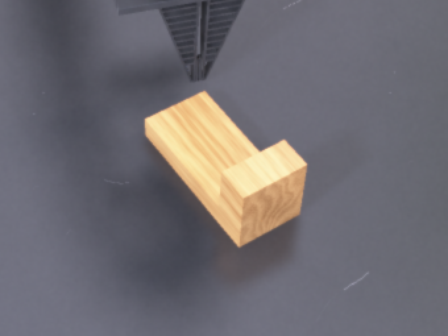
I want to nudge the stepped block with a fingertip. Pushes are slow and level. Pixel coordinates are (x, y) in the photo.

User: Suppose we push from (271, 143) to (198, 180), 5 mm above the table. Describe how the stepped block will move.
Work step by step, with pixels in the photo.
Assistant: In the photo, it goes mostly left.
The center of mass is at (233, 172). Projected to the push's height, it's at (233, 182).
The push's line passes above the center of mass.
Pushing left, above the center of mass, turns it counterclockwise.
Answer: It slides, and turns counterclockwise by about 50° (seen from above).
